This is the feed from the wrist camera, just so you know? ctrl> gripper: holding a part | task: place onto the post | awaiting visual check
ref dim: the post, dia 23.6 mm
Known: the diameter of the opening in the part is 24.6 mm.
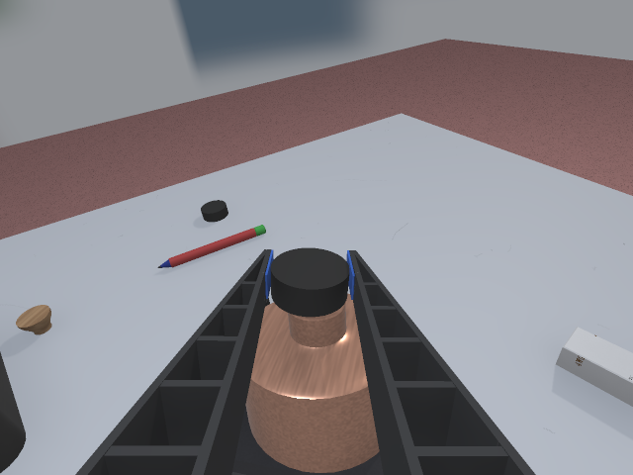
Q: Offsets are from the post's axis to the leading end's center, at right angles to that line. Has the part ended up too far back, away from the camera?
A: No

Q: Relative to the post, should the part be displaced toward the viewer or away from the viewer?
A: Away from the viewer

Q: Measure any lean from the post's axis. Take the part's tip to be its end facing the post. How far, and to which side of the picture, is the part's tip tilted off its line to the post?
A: 6° to the left

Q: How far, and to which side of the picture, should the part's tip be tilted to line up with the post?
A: 6° to the right

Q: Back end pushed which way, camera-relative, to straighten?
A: Away from the camera.
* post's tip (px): (316, 302)
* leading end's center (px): (309, 293)
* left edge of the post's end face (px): (288, 304)
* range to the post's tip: 15.6 cm
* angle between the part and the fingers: 84°
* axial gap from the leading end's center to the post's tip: 10 mm
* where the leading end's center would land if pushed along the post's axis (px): (311, 315)
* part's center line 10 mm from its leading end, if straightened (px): (307, 269)
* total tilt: 7°
